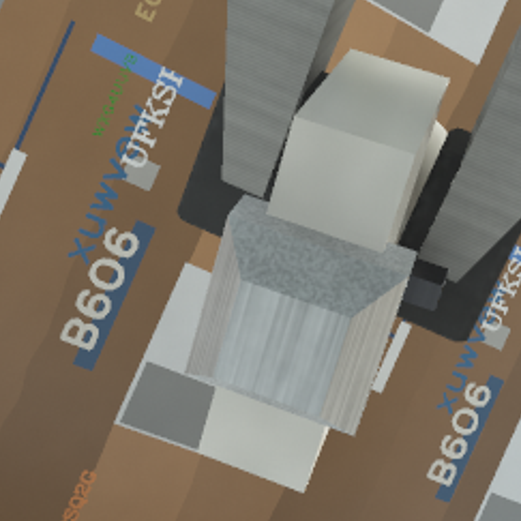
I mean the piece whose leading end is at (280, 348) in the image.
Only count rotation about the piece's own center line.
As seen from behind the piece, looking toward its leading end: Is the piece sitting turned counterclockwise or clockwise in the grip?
Clockwise

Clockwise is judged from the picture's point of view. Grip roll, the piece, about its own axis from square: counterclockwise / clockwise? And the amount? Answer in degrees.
Counterclockwise, 6°
